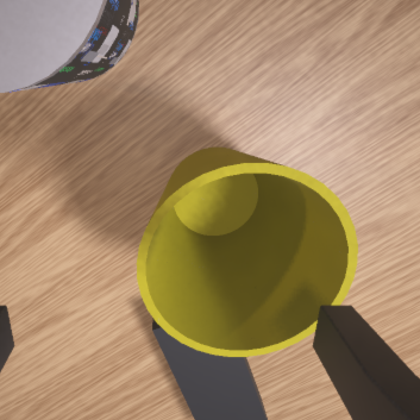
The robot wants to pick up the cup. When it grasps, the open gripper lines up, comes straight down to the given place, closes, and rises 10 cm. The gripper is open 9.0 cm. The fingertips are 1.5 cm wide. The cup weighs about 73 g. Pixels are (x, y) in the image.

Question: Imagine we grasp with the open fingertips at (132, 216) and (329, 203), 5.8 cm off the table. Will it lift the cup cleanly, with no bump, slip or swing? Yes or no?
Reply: Yes
